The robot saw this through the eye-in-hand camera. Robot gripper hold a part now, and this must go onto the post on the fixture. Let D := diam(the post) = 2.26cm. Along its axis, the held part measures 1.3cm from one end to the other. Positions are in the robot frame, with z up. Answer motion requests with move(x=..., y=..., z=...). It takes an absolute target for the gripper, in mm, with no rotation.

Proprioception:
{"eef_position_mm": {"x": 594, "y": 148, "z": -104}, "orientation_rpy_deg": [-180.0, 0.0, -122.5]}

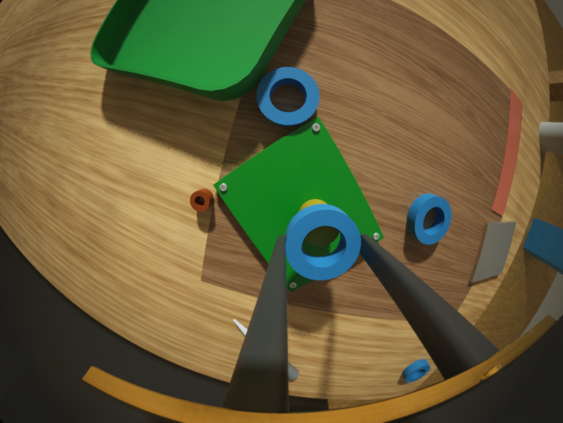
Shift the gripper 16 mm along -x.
move(x=578, y=148, z=-104)
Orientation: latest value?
[-180.0, 0.0, -122.5]
